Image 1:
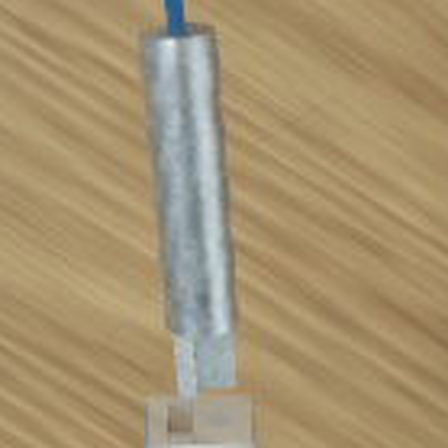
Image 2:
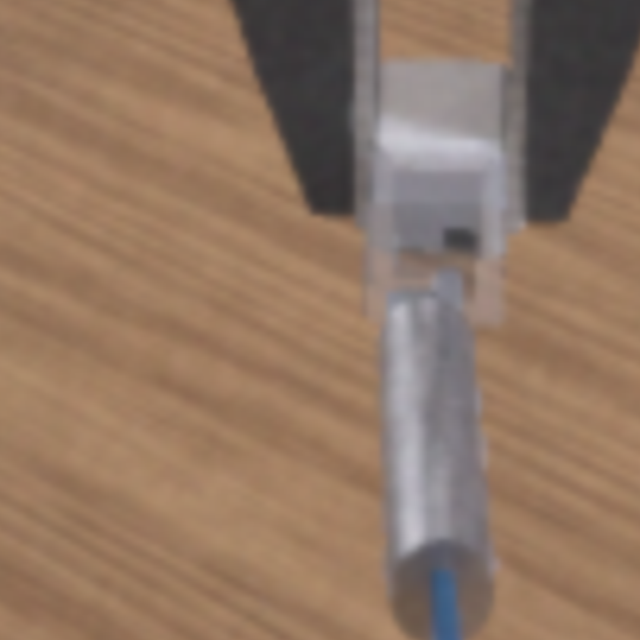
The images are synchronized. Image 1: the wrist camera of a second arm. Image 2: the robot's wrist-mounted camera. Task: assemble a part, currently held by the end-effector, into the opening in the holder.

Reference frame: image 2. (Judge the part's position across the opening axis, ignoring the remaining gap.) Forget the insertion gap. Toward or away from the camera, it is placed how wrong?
Too far away from the camera
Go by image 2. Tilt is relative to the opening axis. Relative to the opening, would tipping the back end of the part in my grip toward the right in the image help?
No
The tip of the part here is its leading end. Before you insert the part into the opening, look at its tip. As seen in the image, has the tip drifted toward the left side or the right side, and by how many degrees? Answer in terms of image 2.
The left side, 4 degrees
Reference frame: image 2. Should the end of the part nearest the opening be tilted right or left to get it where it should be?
right
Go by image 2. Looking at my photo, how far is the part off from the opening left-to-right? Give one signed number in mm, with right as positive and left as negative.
-1 mm
